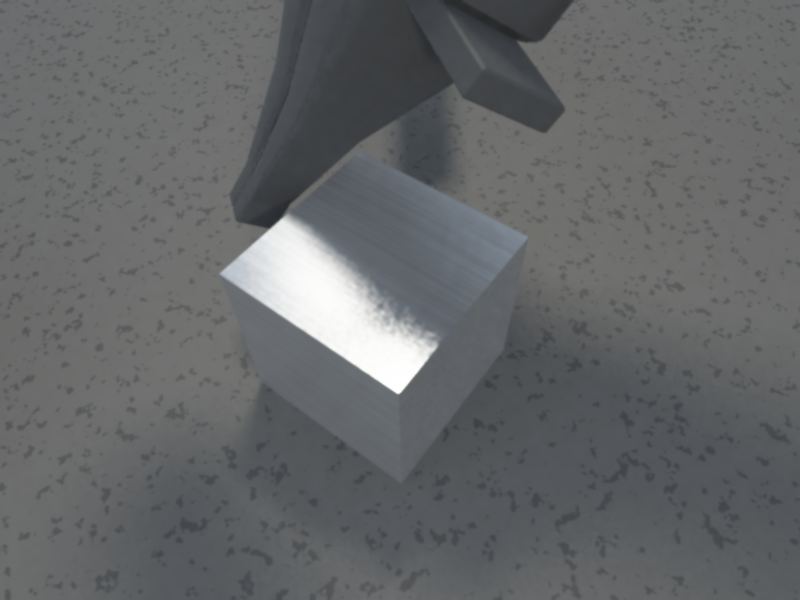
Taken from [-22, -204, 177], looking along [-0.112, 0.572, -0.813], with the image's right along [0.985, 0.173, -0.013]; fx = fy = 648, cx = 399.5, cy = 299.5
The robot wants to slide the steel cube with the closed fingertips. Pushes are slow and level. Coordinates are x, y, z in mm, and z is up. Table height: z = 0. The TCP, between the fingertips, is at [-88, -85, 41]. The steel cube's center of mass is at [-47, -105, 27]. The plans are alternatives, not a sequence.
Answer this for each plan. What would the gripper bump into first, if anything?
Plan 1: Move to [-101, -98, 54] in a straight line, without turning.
Nothing
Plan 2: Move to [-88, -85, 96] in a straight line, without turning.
Nothing
